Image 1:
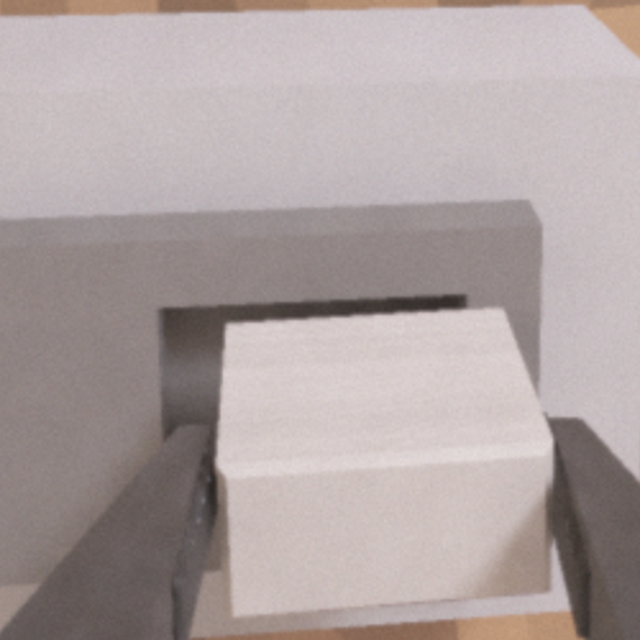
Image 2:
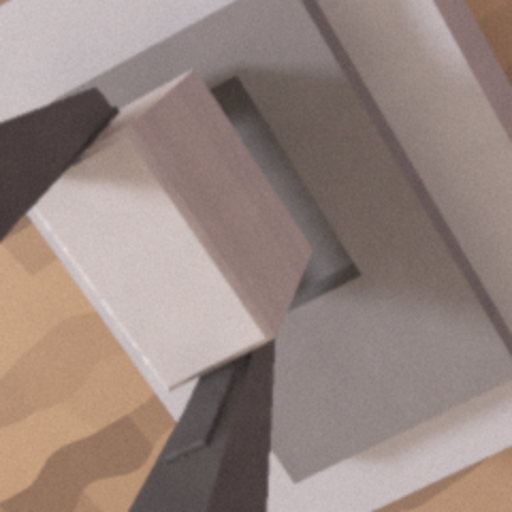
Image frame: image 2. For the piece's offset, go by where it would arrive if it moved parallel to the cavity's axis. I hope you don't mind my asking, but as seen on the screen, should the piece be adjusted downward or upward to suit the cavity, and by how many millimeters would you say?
Downward, 4.3 mm
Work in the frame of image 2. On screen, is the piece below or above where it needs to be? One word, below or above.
above
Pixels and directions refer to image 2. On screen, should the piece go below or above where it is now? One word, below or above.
below
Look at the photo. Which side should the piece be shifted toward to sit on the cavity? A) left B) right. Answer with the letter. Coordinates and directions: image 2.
B
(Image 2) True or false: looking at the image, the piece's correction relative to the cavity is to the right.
True
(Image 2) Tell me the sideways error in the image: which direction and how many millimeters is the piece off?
Left, 3.7 mm
